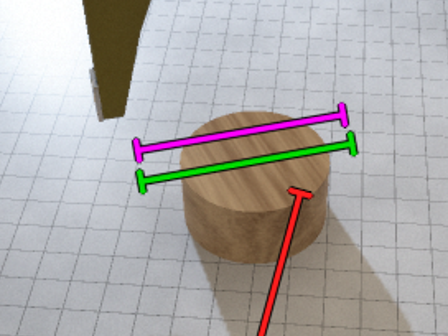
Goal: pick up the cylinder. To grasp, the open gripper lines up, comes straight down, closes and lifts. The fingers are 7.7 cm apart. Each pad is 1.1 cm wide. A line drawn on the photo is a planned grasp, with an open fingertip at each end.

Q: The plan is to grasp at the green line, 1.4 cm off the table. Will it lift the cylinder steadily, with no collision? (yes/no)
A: yes
